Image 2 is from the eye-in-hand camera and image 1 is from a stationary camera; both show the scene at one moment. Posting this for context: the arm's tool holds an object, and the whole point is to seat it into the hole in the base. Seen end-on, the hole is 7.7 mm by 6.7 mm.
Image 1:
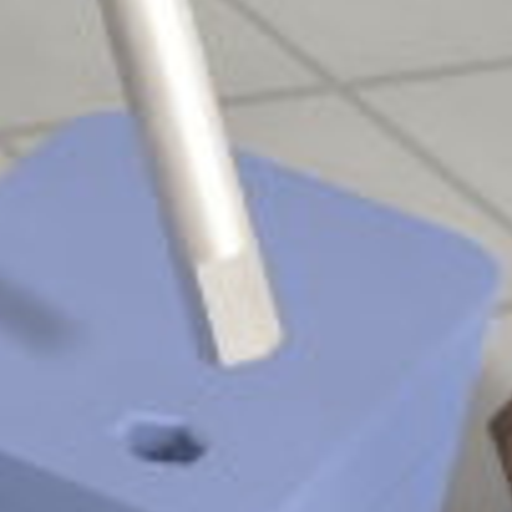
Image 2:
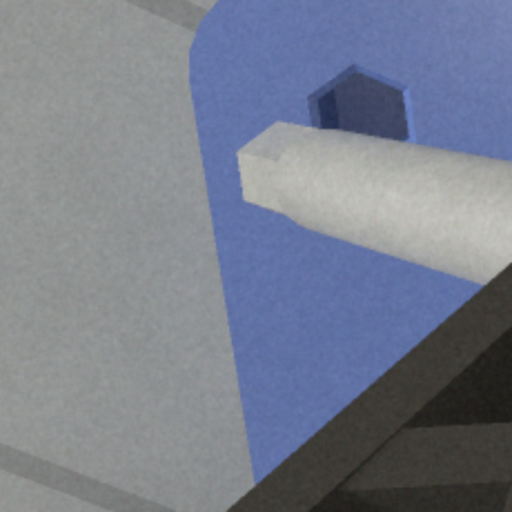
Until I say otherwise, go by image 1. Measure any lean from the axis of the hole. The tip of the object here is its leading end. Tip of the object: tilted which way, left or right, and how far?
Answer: 27° to the right
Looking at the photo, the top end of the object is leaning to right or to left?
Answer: left
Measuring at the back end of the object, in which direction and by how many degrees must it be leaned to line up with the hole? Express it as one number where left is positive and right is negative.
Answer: -27°
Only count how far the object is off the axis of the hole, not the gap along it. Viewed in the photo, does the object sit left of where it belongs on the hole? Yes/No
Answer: No
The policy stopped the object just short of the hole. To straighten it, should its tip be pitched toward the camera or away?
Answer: Its tip should be pitched away from the camera.
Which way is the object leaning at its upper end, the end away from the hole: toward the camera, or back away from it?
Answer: Back away from it
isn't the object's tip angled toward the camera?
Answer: yes
